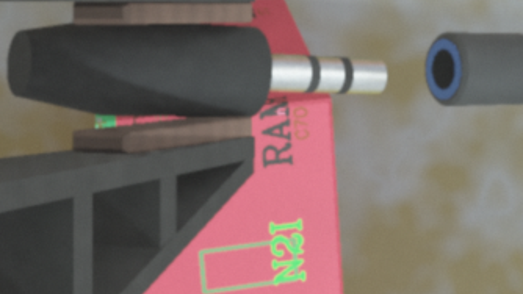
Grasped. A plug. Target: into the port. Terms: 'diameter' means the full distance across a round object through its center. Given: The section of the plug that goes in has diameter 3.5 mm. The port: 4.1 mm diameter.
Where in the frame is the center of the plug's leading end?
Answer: (381, 76)

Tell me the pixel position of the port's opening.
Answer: (443, 69)

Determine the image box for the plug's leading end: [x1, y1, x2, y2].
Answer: [374, 64, 388, 89]

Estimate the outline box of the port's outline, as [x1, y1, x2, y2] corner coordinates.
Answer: [432, 48, 455, 89]

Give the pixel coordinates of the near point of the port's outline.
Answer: (455, 69)

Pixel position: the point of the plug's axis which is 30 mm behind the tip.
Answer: (73, 65)

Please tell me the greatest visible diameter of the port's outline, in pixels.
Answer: 41 px

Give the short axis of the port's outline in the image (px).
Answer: 24 px

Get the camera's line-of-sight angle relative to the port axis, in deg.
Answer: 55 deg

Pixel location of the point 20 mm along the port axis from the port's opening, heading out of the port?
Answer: (259, 70)

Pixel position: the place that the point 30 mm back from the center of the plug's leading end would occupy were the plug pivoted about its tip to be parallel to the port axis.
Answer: (72, 79)

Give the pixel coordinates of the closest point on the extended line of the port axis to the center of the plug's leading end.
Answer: (392, 69)

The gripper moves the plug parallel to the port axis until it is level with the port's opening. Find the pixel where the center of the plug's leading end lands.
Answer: (432, 76)

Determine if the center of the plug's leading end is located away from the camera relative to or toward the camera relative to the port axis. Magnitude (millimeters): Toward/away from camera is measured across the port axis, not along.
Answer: away, 1.9 mm

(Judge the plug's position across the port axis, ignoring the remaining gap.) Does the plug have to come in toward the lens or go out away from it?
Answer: in

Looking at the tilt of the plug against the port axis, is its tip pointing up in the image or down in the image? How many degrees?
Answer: down, 2 deg

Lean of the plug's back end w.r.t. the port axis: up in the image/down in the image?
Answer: up

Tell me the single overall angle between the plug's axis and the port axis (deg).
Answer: 2 deg
